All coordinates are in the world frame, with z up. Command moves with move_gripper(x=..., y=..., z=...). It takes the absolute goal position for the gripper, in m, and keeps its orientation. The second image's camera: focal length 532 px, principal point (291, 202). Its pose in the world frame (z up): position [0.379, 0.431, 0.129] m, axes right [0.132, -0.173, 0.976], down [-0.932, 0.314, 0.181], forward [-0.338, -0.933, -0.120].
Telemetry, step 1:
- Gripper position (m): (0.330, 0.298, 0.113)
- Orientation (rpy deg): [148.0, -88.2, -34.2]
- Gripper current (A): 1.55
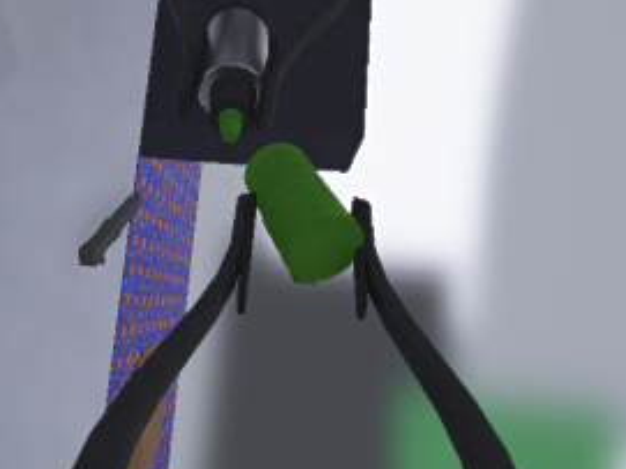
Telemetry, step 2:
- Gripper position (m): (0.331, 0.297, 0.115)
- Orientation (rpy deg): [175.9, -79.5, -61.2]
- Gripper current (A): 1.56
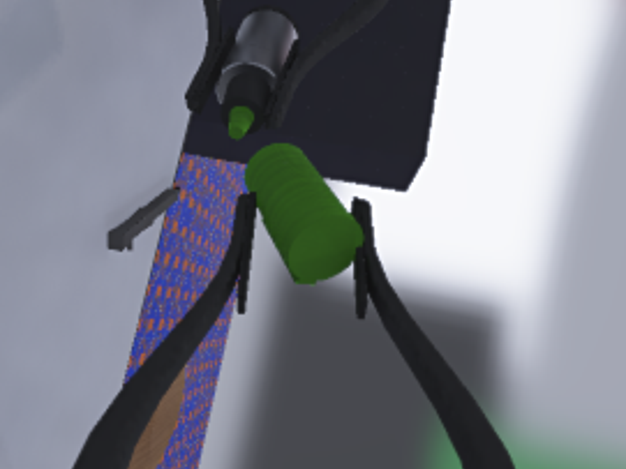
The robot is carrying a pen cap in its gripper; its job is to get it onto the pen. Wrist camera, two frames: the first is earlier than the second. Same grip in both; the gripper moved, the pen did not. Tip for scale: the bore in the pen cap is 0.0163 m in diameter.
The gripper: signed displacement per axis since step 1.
(0.001, -0.001, 0.002)
